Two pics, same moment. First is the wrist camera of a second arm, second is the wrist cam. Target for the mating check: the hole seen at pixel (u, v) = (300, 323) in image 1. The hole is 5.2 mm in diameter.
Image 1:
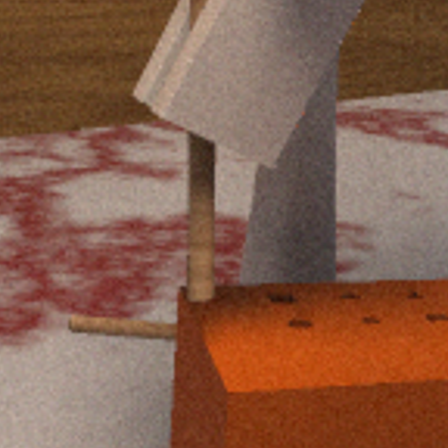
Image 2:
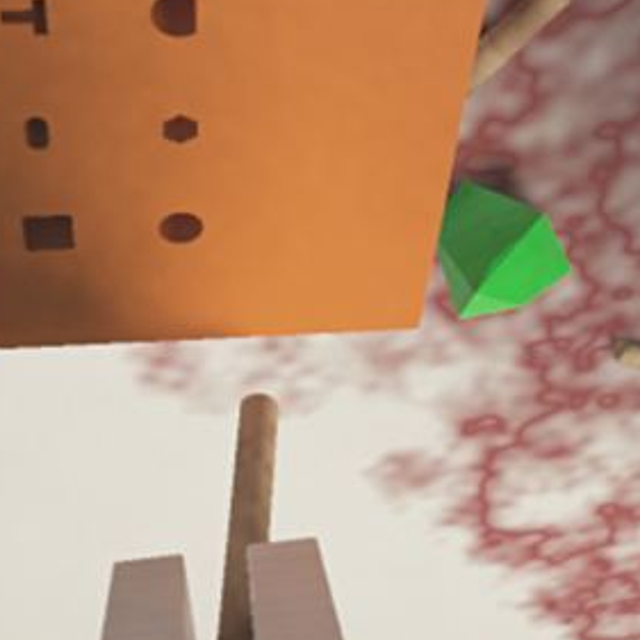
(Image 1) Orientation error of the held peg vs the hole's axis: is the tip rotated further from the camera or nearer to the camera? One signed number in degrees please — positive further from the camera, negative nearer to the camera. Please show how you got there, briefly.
If it were straight, the held peg would be seen about 70° from end-on
It's seen about 79° from end-on
Its back end leans 79 - 70 = 9° further from the camera, so its tip points nearer to the camera
=> -9
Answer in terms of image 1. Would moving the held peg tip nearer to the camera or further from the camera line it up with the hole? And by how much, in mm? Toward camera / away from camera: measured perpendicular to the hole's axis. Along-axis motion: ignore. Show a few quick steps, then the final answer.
Image 1: tip at [200, 301], hole at [300, 323]
Image 2: tip at [259, 401], hole at [181, 228]
Let g be the gap along the axis, d the offset away from image 1's camera, and s the offset to the right in image 1
s ≈ -19.1 mm
In image 1 it looks 3.0 mm out along the axis: 0.94 g + 0.35 d + 0.02 s = 3.0
In image 2 it looks 8.1 mm across the axis (right is positive): -0.96 d + 0.28 s = 8.1
Solving: g = 8.8 mm, d = -14.0 mm
=> 14.0 mm further
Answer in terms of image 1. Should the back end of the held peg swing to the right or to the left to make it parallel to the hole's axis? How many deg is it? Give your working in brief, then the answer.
Tip at [200, 301]
50 mm back along its center line: [203, 27]
If it were straight, that would be at [216, 29]
The difference has a component of 15.4 px to the left
At about 5.76 px/mm, that's 15.4 / 5.76 = 2.7 mm
Its back end leans asin(2.7 / 50) = 3° that way, so its tip points to the right
=> 3° right
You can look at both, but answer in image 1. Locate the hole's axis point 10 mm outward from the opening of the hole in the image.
[303, 276]
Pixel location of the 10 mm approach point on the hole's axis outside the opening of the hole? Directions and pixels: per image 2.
[185, 294]
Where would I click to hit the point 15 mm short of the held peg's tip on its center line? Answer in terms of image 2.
[250, 507]
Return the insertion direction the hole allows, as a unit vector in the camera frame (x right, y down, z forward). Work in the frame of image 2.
[-0.11, -0.73, 0.67]
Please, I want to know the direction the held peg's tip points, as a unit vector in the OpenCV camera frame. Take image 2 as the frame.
[0.05, -0.74, 0.67]
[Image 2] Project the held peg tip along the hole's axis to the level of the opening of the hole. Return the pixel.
[253, 345]
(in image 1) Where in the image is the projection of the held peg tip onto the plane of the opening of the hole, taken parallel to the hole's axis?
[197, 346]
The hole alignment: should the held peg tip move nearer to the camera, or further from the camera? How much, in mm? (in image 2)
22.4 mm nearer
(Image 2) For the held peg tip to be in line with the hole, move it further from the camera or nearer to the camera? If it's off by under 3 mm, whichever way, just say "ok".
nearer
